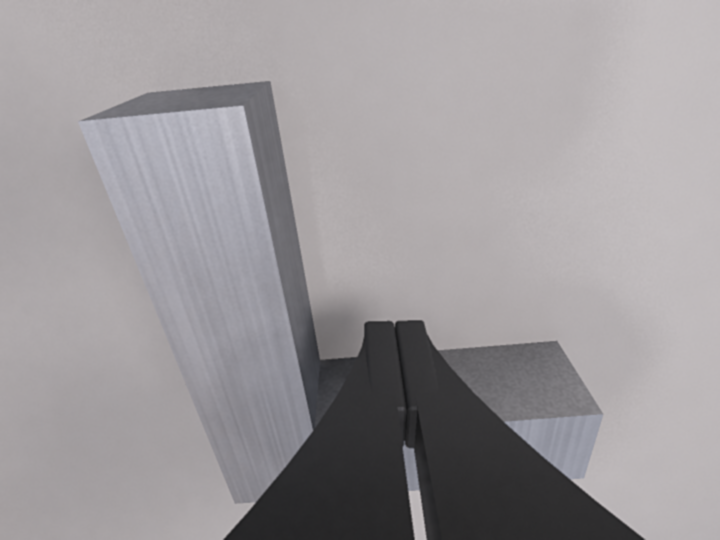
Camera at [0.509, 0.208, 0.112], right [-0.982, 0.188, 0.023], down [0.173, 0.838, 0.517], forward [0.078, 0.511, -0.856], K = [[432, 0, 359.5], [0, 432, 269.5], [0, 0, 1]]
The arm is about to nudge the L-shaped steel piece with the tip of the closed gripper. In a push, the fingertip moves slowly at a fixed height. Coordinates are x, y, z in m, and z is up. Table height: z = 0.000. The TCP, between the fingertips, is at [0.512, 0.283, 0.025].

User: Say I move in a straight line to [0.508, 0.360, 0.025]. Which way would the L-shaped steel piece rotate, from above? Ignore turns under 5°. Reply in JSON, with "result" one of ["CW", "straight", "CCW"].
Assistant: {"result": "CW"}

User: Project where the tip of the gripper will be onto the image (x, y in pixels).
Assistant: [437, 502]

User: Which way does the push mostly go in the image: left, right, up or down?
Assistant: down

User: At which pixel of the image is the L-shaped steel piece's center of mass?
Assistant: [337, 364]
